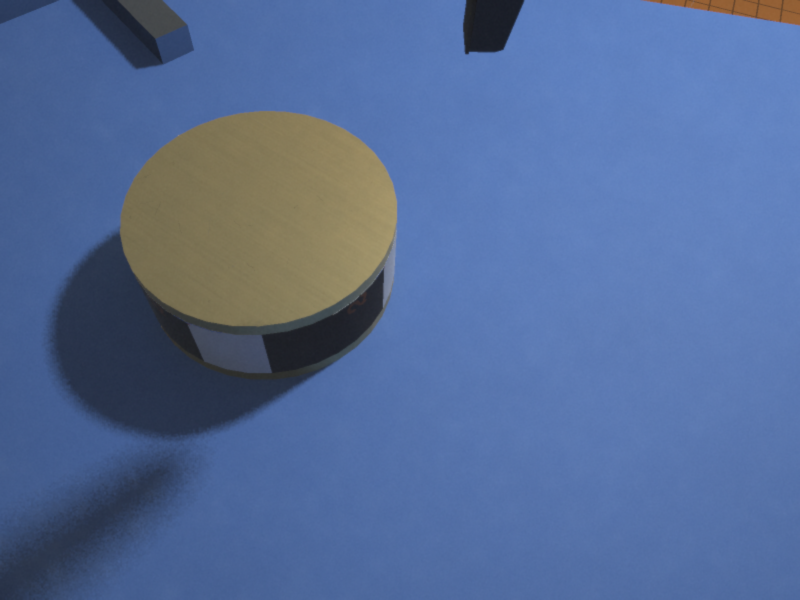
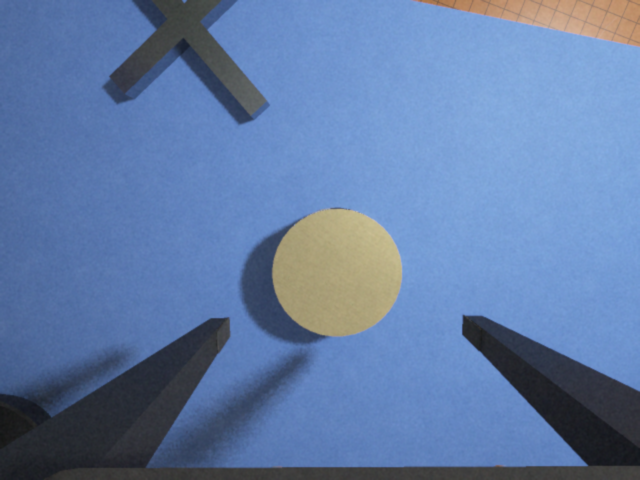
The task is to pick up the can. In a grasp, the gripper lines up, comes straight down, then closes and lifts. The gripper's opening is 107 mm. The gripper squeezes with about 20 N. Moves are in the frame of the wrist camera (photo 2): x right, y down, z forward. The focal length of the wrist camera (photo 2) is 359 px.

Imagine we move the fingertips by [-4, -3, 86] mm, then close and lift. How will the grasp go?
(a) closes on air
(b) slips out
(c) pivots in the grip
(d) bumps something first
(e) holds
e
